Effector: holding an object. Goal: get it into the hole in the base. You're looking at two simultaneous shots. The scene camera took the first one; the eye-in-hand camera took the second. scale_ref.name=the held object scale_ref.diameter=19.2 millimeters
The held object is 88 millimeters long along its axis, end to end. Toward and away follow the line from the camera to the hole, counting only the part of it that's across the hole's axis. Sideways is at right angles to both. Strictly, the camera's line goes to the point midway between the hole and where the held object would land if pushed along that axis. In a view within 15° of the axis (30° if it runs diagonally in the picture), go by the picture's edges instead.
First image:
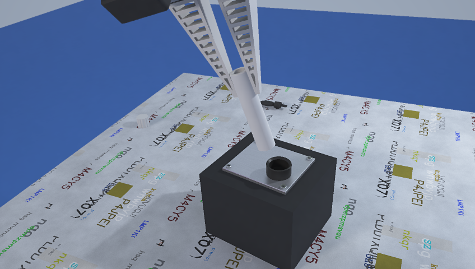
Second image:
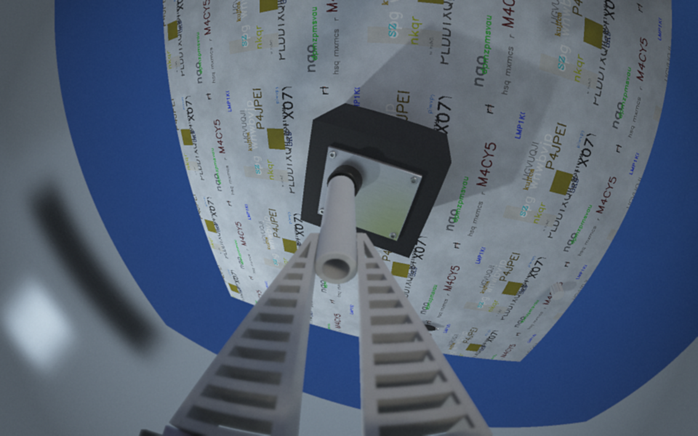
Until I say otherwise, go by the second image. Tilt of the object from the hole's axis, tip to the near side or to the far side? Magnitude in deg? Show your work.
Tip at [341, 188]
50 mm back along its center line: [338, 224]
If it were straight, that would be at [313, 226]
The difference has a component of 13.8 px to the near side
At about 1.32 px/mm, that's 13.8 / 1.32 = 10.5 mm
Its rear end leans asin(10.5 / 50) = 12° that way, so its tip points to the far side
=> far side, 12 deg
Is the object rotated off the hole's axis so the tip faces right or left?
left
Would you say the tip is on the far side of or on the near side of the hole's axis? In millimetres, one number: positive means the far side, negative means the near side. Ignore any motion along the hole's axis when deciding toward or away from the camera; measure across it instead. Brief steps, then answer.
The second image: tip at [341, 188], hole at [342, 186]
The first image: tip at [266, 146], hole at [278, 163]
Let g be the gap along the axis, d the offset away from the second image's camera, and s the offset to the right in the second image
s ≈ -0.1 mm
In the second image it looks 1.7 mm out along the axis: 0.54 g + 0.84 d = 1.7
In the first image it looks 18.1 mm out along the axis: 0.81 g + 0.38 d + 0.44 s = 18.1
Solving: g = 30.7 mm, d = -17.7 mm
=> -17.7
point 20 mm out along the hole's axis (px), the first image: [279, 148]
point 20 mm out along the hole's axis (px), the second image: [334, 197]
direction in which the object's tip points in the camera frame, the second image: [0.00, -0.50, 0.86]
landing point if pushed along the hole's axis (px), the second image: [352, 171]
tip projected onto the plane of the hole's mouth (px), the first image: [266, 169]
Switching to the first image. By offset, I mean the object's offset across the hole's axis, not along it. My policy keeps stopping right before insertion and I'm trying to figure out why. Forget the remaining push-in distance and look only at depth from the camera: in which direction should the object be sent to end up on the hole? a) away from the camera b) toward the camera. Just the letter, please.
a
